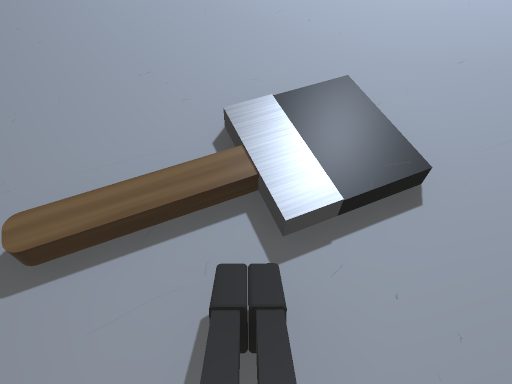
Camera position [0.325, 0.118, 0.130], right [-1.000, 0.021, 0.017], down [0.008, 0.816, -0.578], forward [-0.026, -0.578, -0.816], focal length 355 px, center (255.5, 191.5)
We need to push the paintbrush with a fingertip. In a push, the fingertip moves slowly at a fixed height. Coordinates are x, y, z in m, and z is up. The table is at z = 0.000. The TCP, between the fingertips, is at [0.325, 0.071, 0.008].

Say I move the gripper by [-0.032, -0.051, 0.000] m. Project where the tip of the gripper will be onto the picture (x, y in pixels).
[319, 172]

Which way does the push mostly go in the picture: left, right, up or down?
up

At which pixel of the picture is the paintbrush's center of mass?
[267, 161]

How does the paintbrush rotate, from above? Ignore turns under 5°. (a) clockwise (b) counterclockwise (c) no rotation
b

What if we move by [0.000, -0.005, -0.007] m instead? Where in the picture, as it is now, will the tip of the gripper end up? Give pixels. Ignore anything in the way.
[247, 278]
